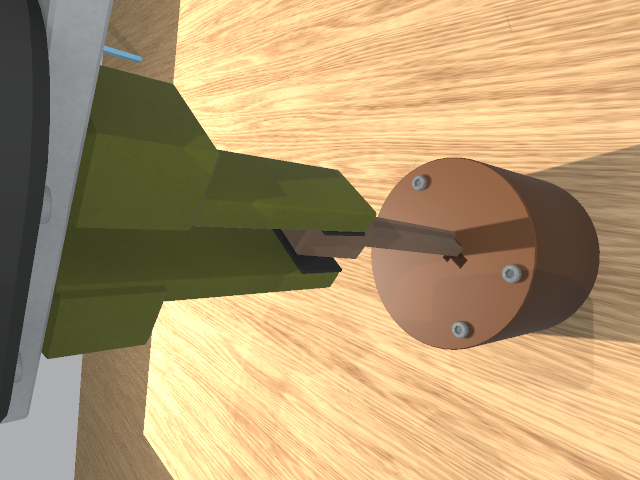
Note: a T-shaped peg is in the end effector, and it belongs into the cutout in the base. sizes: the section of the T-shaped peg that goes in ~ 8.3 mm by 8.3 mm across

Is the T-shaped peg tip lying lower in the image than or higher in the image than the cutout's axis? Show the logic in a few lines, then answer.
Tip at (453, 245), cutout at (456, 256)
Gap along the axis ≈ 0.4 mm
Pushed straight in, it lands at (454, 245)
Its miss has a component of 10.6 px toward the top of the picture
Scale that way ≈ 2.53 px/mm
Offset = 10.6 / 2.53 = 4.2 mm
=> Higher
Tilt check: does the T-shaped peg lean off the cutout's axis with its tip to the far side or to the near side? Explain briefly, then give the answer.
If it were straight, the T-shaped peg would be seen about 33° from end-on
It's seen about 31° from end-on
Its tail end leans 33 - 31 = 2° to the near side, so its tip points to the far side
=> Far side
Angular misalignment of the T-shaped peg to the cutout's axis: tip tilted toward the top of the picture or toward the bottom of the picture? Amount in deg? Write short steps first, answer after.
Tip at (453, 245)
50 mm back along its center line: (370, 234)
If it were straight, that would be at (365, 241)
The difference has a component of 7.7 px toward the top of the picture
At about 3.15 px/mm, that's 7.7 / 3.15 = 2.4 mm
Its tail end leans asin(2.4 / 50) = 3° that way, so its tip points toward the bottom of the picture
=> Down, 3°
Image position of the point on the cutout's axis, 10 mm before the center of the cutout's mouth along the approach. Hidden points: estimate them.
(441, 256)
